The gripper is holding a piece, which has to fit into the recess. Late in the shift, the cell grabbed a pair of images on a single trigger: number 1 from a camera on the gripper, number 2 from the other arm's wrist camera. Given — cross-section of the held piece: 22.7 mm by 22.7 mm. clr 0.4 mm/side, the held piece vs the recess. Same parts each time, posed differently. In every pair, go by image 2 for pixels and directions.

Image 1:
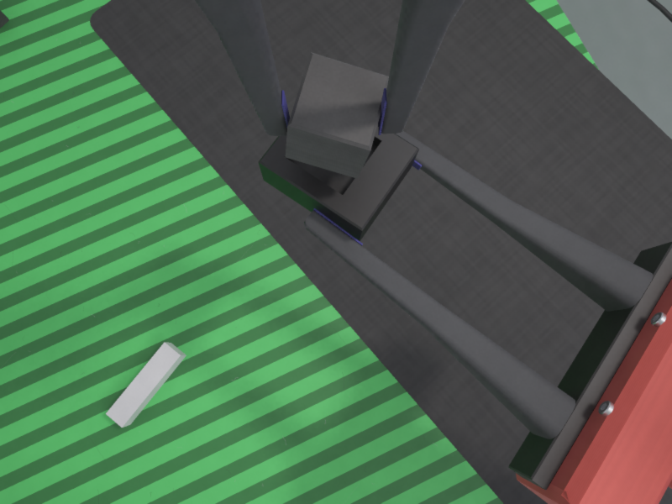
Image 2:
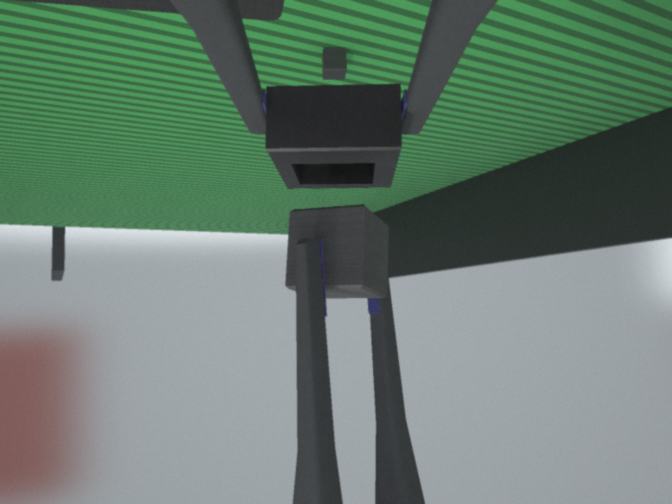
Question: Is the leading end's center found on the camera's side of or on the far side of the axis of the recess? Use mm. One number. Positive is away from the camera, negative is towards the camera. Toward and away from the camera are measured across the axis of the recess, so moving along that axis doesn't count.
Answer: 0
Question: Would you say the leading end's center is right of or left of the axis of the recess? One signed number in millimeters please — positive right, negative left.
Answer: 2
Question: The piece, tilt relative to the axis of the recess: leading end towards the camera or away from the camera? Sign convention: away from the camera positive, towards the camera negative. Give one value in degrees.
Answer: 5
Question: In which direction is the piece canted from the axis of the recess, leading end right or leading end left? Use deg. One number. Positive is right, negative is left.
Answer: 2
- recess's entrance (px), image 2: (334, 174)

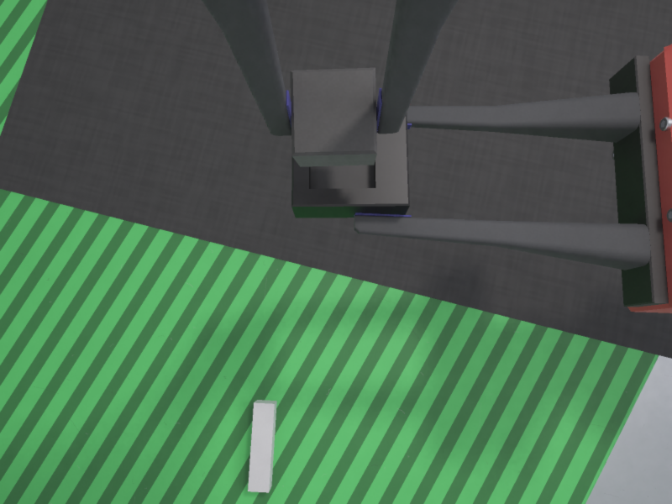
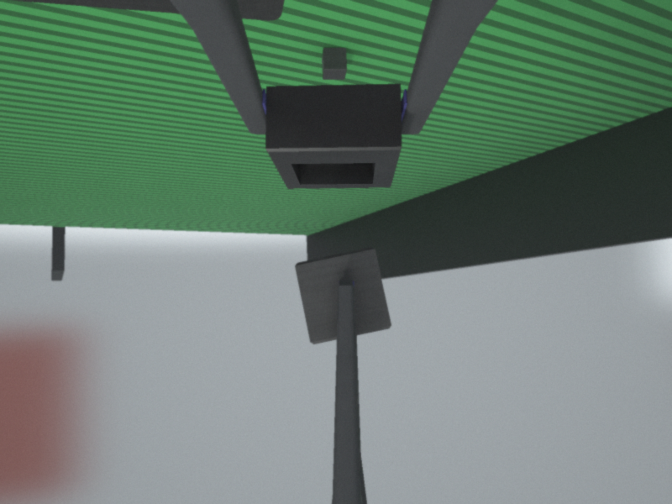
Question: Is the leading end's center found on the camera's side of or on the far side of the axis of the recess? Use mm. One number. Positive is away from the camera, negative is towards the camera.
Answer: 2
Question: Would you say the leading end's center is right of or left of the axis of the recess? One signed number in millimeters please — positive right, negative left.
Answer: 0
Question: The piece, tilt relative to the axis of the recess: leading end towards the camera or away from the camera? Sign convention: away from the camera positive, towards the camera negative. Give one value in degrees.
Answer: -1
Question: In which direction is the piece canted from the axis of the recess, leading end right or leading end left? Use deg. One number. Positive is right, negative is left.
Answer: -12
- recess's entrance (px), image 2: (334, 174)

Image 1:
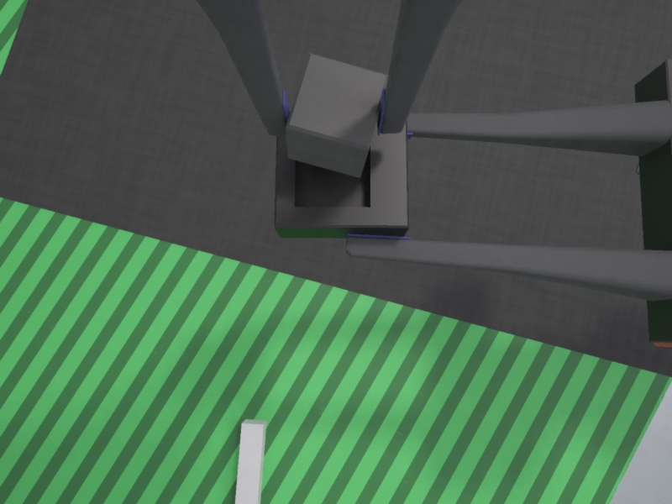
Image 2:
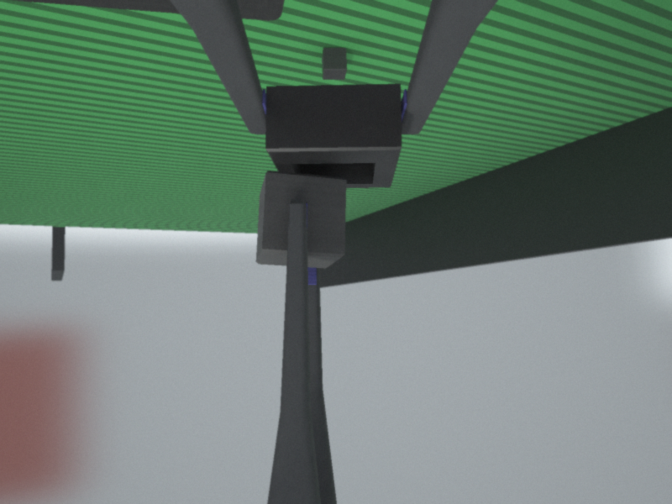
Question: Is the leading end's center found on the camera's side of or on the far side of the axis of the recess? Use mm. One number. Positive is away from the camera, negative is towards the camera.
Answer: 1
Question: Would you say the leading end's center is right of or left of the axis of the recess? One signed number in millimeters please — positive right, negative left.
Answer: -10
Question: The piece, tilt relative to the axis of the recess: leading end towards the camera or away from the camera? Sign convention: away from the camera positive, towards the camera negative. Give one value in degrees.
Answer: 4
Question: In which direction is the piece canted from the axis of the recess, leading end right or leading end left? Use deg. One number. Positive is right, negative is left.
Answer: 2
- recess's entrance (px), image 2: (334, 174)
